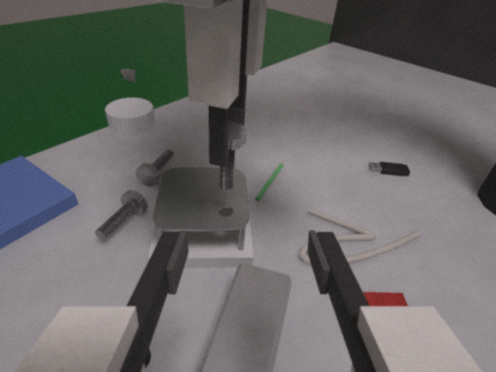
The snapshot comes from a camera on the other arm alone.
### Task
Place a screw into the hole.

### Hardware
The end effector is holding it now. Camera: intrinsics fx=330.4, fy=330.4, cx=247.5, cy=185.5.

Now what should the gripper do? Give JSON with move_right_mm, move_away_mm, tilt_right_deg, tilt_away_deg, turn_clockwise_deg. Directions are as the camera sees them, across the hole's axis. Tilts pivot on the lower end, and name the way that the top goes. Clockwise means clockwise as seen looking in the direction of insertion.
{"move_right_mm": 0.0, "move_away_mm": 0.0, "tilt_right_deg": 0, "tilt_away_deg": 0, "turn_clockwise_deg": 0}
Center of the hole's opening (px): (225, 211)
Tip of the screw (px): (226, 186)
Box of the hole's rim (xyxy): [218, 206, 233, 216]
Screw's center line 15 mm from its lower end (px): (227, 169)
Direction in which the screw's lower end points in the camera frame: [-0.06, 0.77, 0.64]
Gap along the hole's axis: 24.8 mm
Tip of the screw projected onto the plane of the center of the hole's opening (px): (225, 211)
